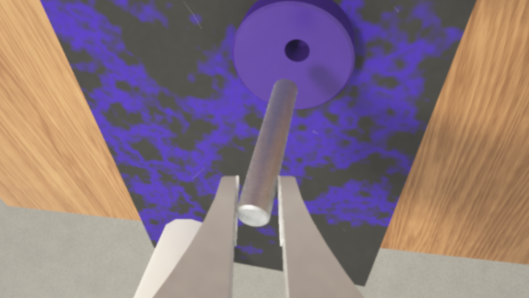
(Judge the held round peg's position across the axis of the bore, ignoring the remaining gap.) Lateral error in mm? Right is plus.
-1 mm
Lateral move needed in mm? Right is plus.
1 mm
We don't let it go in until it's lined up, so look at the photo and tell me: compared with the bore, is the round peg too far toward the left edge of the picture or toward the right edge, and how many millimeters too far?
Toward the left edge, 1 mm
